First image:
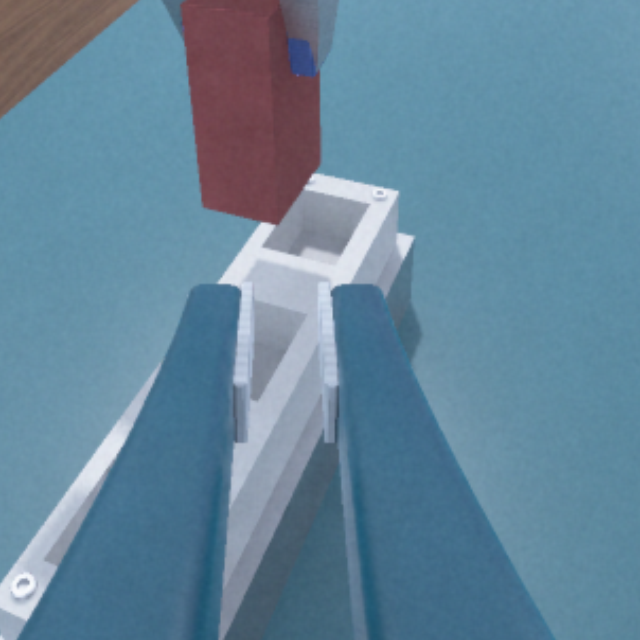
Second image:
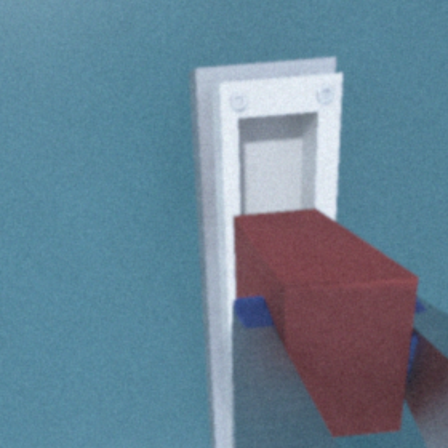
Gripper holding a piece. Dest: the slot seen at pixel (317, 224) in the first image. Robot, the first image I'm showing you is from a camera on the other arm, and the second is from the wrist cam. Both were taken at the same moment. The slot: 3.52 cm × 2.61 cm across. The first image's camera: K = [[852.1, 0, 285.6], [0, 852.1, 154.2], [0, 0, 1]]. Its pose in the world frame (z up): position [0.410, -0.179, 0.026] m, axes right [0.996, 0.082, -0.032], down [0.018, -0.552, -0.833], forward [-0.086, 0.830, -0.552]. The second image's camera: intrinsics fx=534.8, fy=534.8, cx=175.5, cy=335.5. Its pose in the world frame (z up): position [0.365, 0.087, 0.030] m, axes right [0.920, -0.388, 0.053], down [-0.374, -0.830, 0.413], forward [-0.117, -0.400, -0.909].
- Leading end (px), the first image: (263, 186)
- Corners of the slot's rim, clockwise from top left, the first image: (301, 188), (370, 203), (335, 266), (260, 247)
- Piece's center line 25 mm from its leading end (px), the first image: (259, 114)
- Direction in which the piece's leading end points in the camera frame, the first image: [0.03, 0.83, 0.55]
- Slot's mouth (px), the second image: (277, 171)
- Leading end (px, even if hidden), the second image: (274, 266)
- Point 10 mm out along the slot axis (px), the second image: (285, 175)
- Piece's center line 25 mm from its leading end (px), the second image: (295, 295)
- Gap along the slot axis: 0.030 m
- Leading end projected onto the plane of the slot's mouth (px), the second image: (255, 241)
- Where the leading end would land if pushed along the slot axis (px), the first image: (268, 261)
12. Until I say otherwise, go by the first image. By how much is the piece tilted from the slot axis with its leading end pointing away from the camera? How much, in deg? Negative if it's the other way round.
0.0
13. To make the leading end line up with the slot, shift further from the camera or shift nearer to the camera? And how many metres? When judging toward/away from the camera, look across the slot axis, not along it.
Further, 0.018 m
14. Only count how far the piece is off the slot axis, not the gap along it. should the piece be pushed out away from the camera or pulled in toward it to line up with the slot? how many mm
pushed out away from the camera, 18 mm
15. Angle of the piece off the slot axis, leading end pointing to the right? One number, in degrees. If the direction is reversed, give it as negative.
0.0
